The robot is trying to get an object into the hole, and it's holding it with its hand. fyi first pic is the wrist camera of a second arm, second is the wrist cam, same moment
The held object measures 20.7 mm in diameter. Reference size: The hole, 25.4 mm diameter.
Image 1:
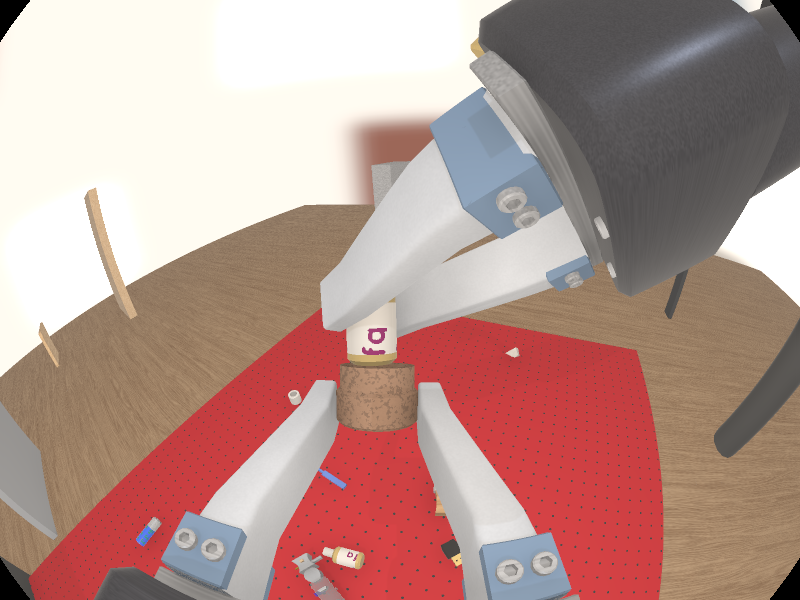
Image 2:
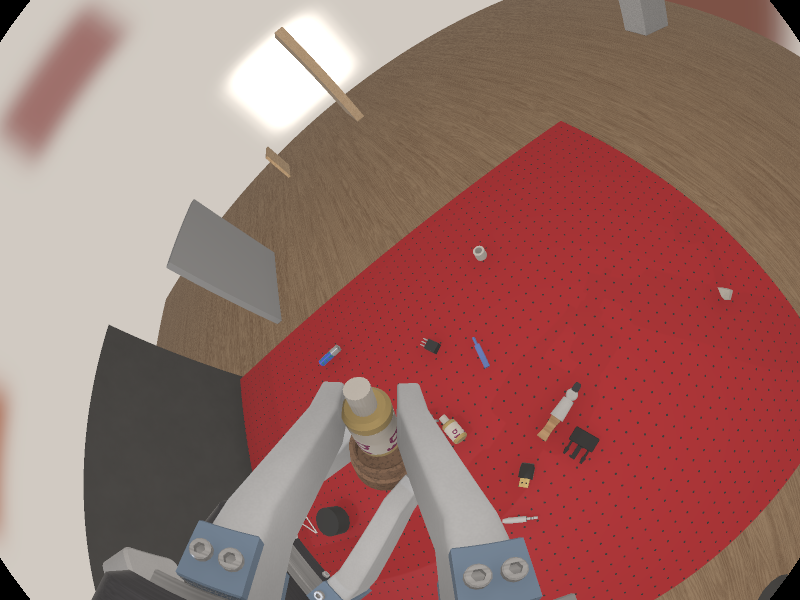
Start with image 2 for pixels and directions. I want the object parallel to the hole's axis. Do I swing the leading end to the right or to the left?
left
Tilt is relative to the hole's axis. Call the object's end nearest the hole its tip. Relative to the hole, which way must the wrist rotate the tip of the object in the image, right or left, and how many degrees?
Left, 6 degrees
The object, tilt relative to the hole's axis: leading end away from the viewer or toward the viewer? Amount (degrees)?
away, 1°
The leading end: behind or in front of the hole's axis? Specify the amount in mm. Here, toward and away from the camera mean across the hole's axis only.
behind, 2.3 mm
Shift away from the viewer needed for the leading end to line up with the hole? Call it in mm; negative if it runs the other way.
-2.3
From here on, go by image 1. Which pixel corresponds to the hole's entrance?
[377, 365]
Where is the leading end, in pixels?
[372, 362]
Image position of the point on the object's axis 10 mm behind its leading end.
[371, 338]
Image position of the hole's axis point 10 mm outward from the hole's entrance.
[377, 341]
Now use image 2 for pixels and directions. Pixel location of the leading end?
[380, 438]
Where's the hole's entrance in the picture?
[381, 443]
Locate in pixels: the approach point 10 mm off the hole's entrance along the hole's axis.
[379, 433]
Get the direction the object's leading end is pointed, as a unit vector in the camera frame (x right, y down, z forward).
[0.14, 0.77, 0.62]
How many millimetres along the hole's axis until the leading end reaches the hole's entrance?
0.9 mm
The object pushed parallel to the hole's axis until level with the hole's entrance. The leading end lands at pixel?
[380, 439]
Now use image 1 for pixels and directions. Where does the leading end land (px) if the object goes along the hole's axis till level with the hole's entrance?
[372, 364]
